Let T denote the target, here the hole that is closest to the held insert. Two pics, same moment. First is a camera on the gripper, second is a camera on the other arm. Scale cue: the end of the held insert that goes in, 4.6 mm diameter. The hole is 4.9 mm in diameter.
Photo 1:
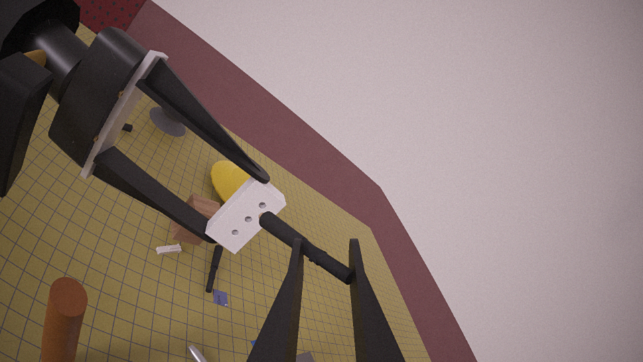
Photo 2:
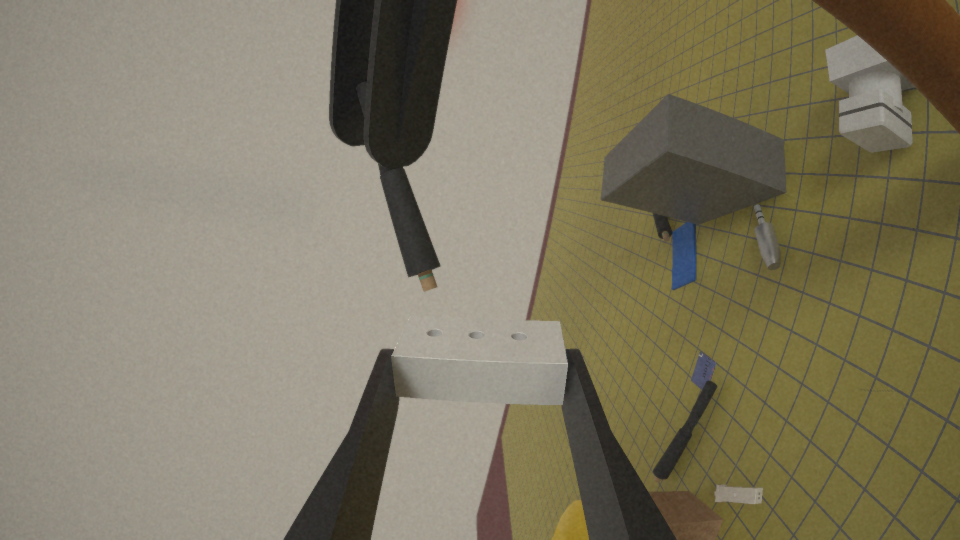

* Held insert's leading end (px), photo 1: (261, 215)
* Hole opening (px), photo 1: (262, 205)
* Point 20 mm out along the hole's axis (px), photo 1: (263, 221)
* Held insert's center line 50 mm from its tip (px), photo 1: (316, 255)
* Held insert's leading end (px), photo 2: (430, 289)
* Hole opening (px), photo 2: (434, 332)
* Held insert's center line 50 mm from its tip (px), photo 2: (382, 142)
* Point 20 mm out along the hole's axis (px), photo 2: (432, 276)
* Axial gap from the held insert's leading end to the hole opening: 16 mm
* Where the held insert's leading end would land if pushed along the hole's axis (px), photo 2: (433, 335)
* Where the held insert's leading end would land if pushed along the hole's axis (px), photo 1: (260, 203)
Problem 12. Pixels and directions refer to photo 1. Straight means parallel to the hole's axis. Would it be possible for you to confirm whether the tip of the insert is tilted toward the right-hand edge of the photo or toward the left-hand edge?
It is tilted toward the left-hand edge.
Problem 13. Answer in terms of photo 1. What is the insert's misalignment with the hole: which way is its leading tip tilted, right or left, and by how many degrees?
Left, 29 degrees
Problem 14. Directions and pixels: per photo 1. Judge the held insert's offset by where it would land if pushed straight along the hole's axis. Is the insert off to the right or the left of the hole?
It's off to the left.
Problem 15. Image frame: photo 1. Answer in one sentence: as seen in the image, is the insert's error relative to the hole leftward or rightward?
Its error is leftward.
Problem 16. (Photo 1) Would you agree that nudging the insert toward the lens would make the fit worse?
Yes
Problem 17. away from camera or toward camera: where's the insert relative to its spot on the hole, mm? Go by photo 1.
toward camera, 2 mm
